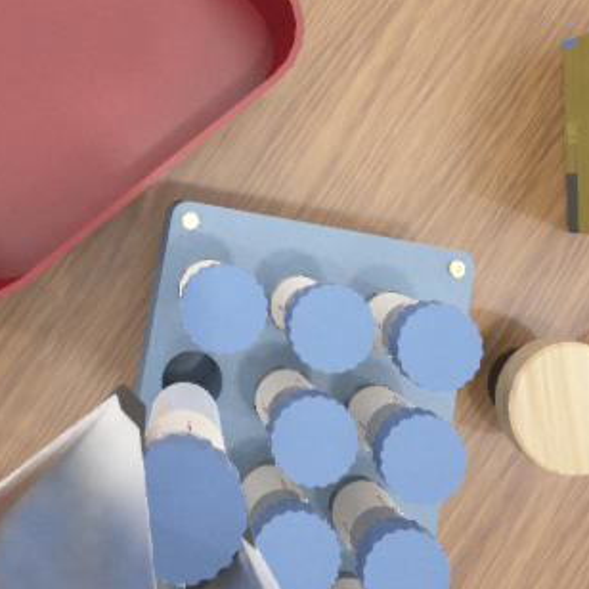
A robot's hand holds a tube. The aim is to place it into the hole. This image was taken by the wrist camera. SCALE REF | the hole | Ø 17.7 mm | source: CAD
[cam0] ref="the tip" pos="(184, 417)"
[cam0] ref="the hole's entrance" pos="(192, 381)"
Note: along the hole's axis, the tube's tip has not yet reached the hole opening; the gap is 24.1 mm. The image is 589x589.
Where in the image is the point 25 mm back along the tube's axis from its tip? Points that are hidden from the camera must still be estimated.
(183, 446)
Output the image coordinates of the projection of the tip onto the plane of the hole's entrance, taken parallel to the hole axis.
(178, 388)
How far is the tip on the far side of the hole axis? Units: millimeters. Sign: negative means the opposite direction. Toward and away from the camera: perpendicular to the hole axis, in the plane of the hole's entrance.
+0.8
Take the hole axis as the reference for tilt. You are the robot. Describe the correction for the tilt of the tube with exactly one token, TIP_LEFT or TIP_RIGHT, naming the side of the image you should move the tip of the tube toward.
TIP_LEFT
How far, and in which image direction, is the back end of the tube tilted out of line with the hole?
3.5° to the left
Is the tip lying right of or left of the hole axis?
left
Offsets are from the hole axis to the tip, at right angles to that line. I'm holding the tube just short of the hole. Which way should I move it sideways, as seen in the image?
Right.
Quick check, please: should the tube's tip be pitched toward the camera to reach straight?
Yes
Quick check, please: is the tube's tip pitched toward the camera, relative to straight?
No
